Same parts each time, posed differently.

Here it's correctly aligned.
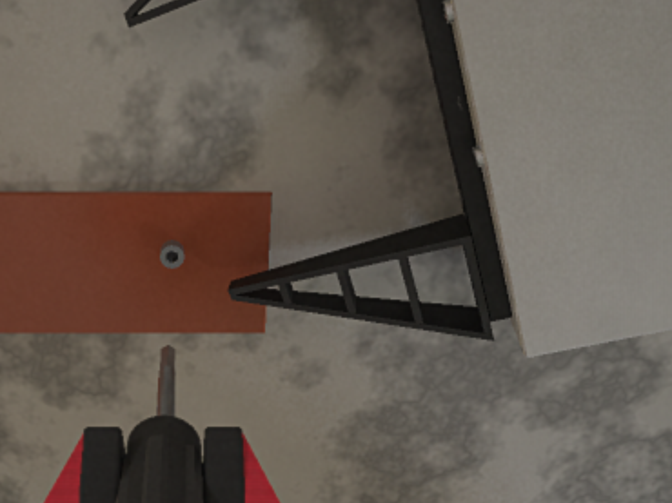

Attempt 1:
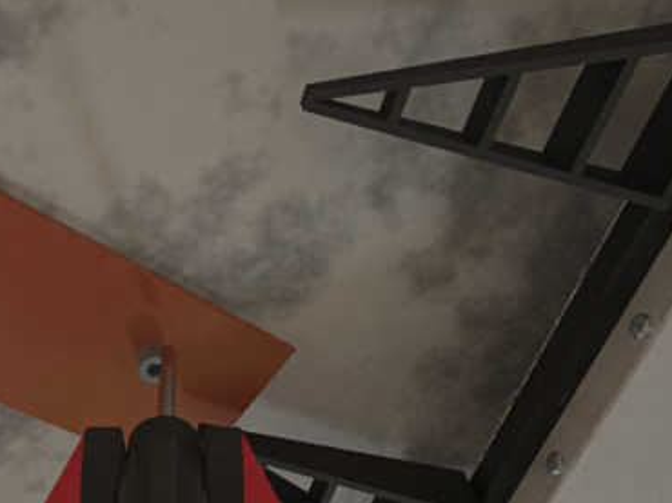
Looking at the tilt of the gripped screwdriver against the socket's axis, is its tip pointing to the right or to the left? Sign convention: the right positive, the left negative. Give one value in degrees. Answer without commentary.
8
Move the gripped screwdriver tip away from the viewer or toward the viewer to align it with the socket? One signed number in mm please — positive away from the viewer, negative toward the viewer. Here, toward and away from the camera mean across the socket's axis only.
4.4
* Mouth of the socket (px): [155, 370]
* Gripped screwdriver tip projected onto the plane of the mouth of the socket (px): [168, 350]
